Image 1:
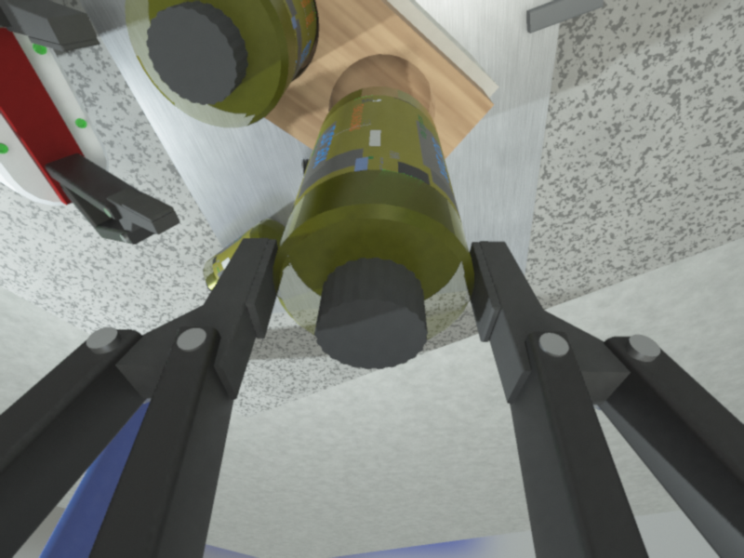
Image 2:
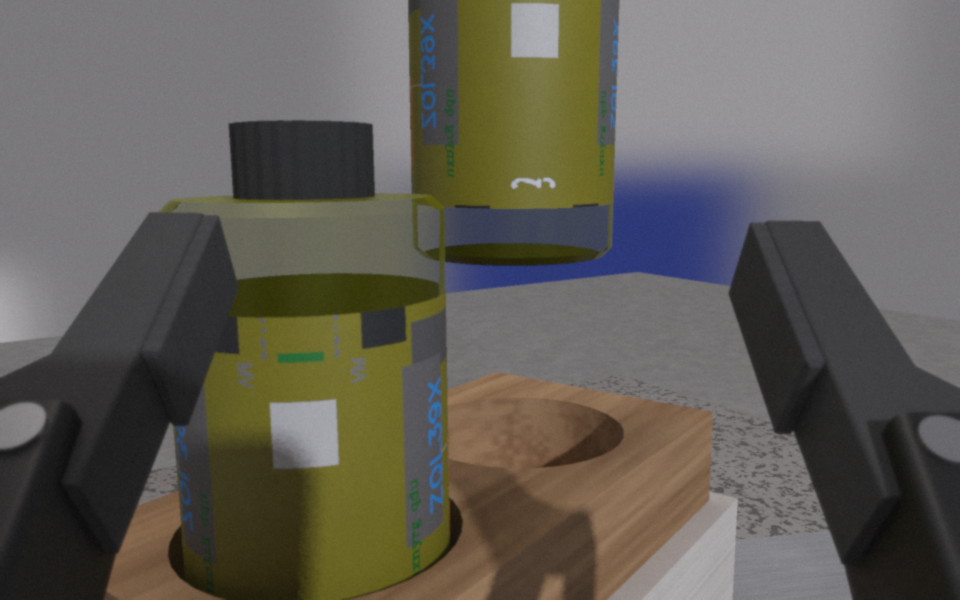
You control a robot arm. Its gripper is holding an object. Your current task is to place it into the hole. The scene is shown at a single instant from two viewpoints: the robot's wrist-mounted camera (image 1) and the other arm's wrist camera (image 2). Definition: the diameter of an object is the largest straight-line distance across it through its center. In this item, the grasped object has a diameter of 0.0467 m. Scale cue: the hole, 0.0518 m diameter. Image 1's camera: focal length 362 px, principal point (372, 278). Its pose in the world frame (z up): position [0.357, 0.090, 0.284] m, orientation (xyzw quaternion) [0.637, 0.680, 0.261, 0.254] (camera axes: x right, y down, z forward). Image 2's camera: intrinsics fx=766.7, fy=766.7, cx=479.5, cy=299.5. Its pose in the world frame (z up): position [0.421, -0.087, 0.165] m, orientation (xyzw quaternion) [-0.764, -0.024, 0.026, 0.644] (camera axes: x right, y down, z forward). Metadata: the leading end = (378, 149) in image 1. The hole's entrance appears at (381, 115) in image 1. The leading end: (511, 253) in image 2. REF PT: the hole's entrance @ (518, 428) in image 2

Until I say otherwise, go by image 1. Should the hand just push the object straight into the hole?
Yes. It's lined up and straight, so push it straight in.
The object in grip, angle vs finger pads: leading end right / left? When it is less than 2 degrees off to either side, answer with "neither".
neither
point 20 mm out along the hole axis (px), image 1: (382, 131)
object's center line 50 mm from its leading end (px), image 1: (375, 221)
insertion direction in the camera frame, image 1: [0.01, -0.68, 0.74]
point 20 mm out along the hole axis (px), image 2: (518, 349)
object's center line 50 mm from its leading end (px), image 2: (512, 32)
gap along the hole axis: 43.9 mm
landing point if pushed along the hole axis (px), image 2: (512, 430)
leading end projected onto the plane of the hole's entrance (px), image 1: (378, 111)
